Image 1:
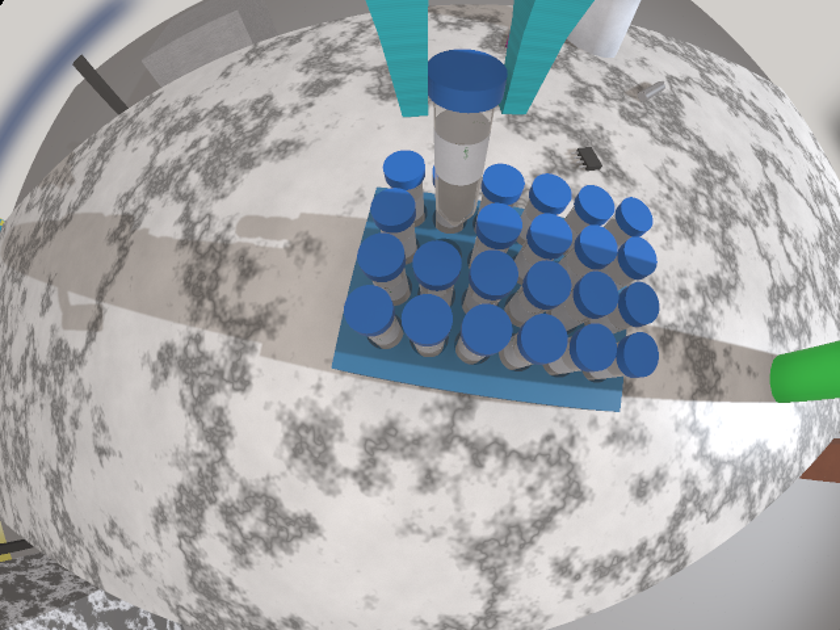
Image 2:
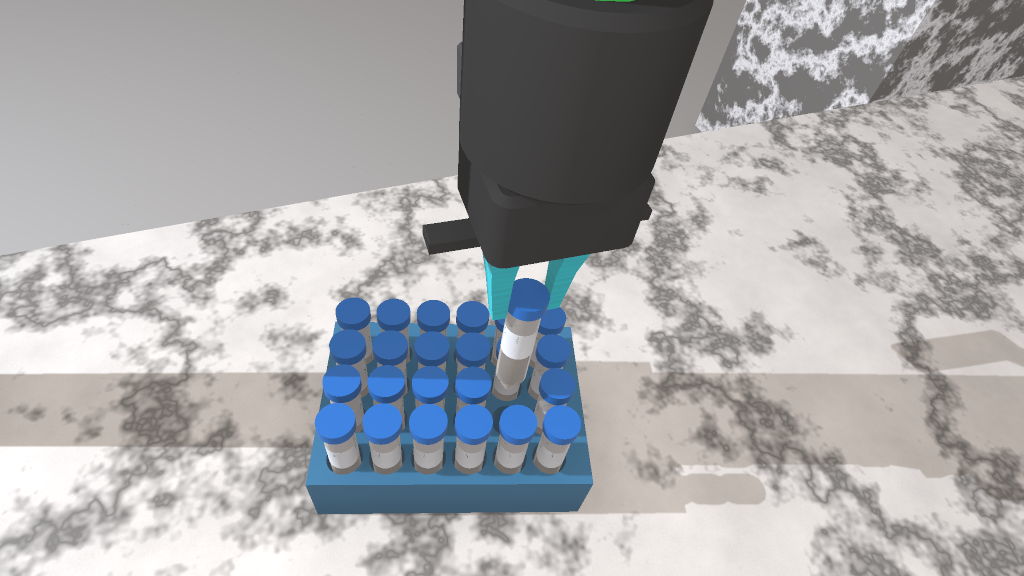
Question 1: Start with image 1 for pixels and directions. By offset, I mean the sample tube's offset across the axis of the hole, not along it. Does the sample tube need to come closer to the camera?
No.
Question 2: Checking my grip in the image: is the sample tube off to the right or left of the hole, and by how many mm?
Right, 3.9 mm
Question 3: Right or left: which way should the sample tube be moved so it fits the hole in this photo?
left
